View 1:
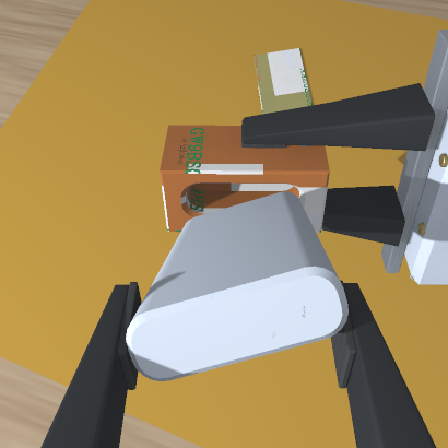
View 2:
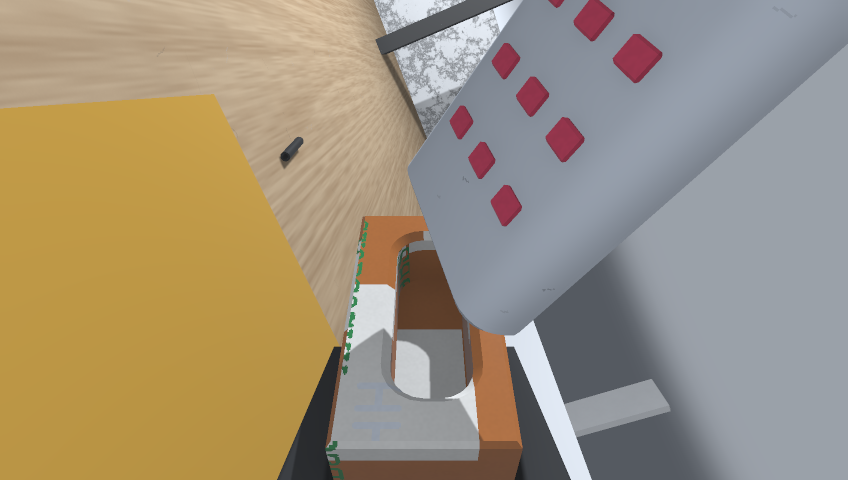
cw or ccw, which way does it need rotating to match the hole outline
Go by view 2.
cw
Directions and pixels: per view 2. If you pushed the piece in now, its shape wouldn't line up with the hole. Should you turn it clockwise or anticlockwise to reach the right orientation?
Turn it clockwise.
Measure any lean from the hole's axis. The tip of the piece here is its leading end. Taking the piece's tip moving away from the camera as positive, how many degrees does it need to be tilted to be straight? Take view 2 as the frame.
3°
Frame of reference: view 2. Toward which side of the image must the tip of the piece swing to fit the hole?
Right
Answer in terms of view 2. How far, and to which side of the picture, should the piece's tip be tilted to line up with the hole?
32° to the right
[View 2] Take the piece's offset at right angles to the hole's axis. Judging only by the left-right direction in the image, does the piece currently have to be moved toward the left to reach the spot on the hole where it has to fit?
Yes
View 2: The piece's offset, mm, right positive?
4.4 mm
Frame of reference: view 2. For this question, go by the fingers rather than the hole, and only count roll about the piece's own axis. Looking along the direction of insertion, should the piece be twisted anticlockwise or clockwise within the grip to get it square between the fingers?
clockwise
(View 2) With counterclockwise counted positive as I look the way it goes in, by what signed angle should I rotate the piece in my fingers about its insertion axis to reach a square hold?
-16°
